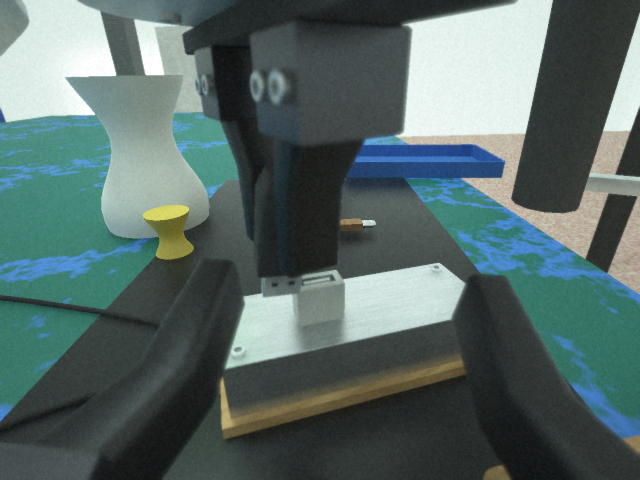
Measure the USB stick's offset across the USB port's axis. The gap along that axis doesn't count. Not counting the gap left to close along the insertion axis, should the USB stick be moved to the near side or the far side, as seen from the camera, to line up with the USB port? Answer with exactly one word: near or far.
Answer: far
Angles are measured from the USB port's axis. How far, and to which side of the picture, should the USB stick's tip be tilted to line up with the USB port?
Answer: 8° to the right
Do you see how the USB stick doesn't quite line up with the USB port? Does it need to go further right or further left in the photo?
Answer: It needs to go further right.
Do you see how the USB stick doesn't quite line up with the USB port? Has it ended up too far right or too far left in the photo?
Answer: It's ended up too far left.
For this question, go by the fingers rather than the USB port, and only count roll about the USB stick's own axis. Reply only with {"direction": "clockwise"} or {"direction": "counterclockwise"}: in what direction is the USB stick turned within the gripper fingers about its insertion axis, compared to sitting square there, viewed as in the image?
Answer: {"direction": "clockwise"}
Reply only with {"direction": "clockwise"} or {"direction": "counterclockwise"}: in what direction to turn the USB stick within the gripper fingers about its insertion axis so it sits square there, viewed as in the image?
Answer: {"direction": "counterclockwise"}
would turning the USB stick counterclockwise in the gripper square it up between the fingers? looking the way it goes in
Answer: yes
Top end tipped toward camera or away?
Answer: toward
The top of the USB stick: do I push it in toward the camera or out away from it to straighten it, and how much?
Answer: Out away from the camera, 16 degrees
